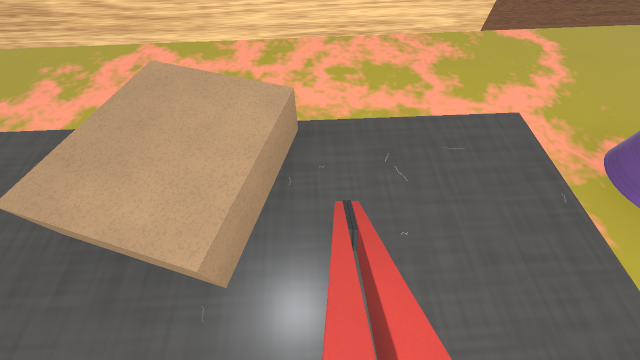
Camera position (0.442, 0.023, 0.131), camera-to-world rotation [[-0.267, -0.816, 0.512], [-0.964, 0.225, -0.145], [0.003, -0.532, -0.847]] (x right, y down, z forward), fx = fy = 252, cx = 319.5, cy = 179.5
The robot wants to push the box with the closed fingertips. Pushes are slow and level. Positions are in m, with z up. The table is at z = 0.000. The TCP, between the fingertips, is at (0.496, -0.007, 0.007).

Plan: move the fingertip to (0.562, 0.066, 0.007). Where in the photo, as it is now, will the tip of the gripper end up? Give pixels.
(203, 146)

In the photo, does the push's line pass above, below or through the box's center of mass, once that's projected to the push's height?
Above it

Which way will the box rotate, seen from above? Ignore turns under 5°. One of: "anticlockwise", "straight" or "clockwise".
anticlockwise
